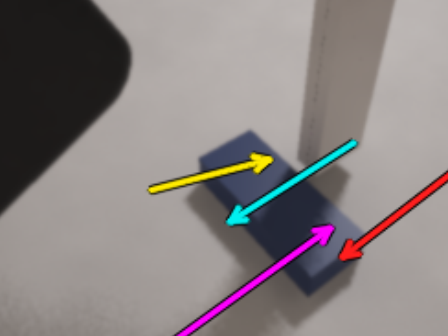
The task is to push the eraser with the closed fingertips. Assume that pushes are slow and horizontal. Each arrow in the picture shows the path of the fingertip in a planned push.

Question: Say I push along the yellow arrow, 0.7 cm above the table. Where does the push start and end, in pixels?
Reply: From (151, 190) to (269, 159)

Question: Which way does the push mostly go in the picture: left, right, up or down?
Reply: right

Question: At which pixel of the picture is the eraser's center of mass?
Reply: (276, 205)

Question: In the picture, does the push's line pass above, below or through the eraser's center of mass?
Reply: Above it

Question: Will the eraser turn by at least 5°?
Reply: Yes.
